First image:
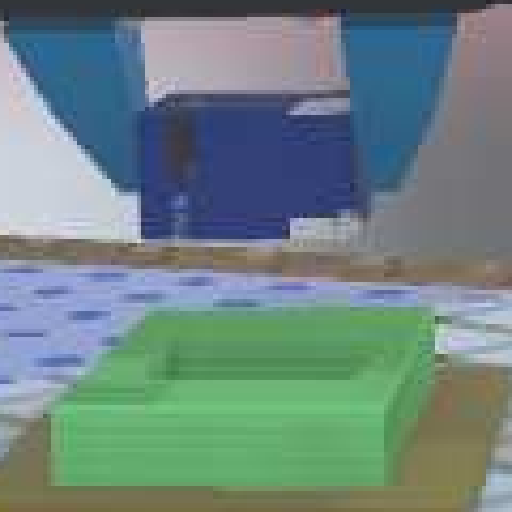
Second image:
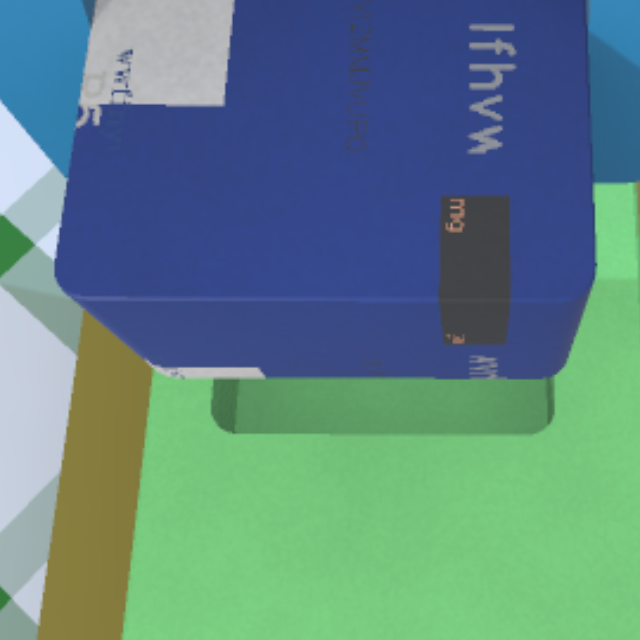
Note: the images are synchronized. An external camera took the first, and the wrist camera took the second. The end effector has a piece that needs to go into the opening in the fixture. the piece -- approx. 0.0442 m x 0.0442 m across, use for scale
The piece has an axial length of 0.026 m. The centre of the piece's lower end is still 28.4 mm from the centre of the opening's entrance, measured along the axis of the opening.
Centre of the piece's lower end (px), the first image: [259, 224]
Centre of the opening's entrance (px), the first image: [262, 358]
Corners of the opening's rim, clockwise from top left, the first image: [174, 338], [380, 338], [357, 379], [137, 378]
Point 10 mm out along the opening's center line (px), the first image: [261, 311]
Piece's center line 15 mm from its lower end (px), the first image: [258, 152]
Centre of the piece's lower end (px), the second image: [366, 186]
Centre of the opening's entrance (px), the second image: [387, 271]
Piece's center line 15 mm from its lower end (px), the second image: [350, 120]
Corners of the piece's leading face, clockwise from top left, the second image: [188, 17], [559, 18], [569, 379], [146, 378]
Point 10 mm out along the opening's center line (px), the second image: [381, 244]
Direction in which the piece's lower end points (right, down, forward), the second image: [0.00, 0.34, 0.94]
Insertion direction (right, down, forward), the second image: [0.00, 0.34, 0.94]
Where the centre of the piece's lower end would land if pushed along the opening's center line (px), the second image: [387, 274]
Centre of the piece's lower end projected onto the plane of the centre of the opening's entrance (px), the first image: [263, 357]
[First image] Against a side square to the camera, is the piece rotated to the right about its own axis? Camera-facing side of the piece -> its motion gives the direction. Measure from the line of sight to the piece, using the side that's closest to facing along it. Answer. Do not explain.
No
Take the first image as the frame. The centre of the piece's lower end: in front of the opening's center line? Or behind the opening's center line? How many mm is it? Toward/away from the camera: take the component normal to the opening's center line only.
Behind, 0.3 mm
